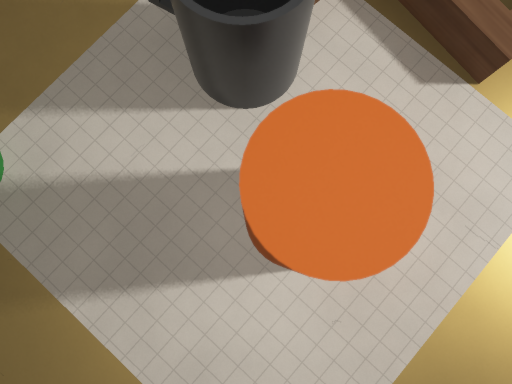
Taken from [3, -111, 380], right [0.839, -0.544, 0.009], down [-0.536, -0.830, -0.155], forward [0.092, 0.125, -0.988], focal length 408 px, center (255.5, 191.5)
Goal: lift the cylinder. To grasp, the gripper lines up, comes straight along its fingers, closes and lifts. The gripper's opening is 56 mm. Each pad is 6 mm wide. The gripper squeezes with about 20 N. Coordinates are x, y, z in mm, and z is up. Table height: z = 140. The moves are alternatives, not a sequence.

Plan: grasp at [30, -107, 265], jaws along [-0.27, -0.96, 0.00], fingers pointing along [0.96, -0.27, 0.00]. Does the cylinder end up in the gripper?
No

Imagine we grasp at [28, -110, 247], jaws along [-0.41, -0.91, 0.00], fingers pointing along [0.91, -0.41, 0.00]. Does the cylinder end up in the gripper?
No
